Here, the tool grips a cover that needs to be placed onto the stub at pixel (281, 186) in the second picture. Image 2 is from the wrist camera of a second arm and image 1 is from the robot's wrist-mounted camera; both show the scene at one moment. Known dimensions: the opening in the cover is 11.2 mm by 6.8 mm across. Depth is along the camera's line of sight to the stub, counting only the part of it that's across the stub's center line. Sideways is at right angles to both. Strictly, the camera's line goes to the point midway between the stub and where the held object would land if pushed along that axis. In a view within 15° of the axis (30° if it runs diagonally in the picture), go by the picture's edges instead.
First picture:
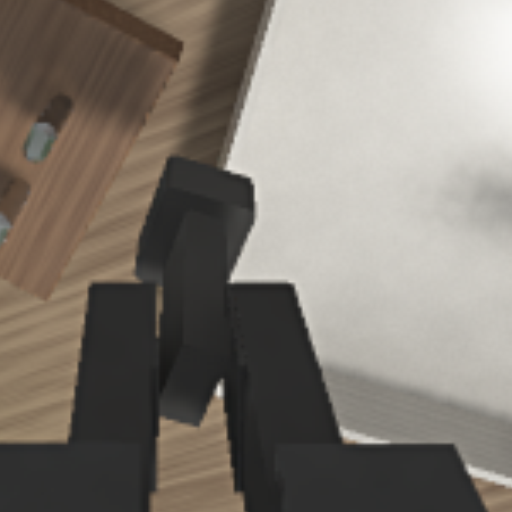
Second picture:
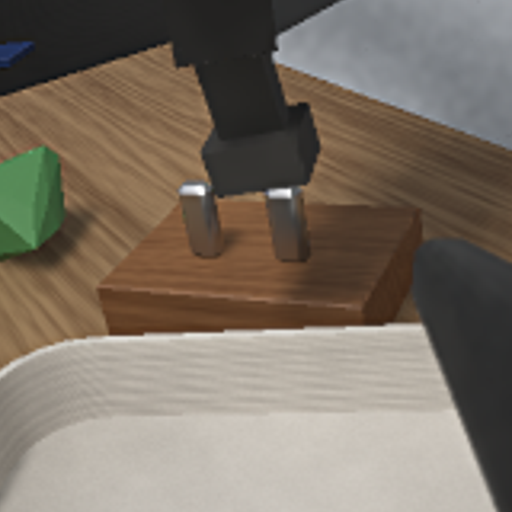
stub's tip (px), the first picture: [36, 145]
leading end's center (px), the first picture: [194, 210]
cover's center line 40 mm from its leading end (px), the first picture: [191, 368]
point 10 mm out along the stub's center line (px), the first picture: [24, 164]
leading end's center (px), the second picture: [269, 172]
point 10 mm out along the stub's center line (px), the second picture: [275, 150]
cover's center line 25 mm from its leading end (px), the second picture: [235, 68]
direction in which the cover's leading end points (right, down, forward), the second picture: [0.30, 0.81, 0.50]
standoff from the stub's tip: 20 mm
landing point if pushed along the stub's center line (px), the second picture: [282, 252]
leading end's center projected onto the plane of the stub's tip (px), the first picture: [200, 166]
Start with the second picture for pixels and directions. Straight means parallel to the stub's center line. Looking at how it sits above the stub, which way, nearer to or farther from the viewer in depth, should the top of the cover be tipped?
Away from the viewer
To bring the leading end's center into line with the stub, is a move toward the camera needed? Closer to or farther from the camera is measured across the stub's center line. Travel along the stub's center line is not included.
no
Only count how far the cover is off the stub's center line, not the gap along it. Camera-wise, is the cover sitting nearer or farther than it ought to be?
nearer
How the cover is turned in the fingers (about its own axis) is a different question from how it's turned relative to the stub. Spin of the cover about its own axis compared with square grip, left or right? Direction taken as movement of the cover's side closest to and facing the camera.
left
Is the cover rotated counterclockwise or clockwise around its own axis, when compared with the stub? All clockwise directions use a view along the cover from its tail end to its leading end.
counterclockwise
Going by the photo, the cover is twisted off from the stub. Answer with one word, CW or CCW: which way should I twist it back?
CW
